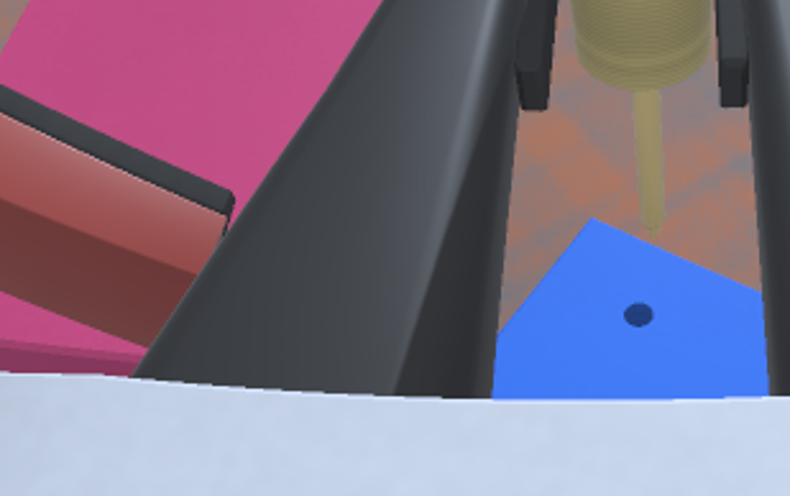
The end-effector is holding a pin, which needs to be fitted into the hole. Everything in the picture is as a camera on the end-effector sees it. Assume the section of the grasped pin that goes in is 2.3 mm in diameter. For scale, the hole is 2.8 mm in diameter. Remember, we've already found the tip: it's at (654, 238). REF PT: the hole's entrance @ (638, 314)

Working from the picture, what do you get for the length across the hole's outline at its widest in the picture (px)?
29

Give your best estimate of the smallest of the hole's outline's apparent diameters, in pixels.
24

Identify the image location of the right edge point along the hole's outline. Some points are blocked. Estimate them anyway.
(653, 313)

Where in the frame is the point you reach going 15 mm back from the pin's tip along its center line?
(647, 128)

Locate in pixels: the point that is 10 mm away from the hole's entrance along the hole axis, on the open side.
(633, 253)

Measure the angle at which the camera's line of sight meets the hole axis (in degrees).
34

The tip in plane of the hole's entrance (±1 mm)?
no

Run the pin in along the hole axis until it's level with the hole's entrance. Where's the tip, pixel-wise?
(657, 291)

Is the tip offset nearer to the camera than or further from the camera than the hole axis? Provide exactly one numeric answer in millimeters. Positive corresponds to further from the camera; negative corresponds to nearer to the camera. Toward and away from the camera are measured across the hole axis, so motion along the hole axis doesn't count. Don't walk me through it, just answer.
3

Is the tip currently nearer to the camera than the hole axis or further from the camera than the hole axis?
further

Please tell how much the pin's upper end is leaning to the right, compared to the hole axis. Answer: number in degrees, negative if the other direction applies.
0

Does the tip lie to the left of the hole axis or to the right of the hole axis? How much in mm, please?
2 mm right

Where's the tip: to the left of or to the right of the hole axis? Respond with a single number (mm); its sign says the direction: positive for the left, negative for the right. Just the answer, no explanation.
-2

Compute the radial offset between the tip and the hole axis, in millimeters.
3
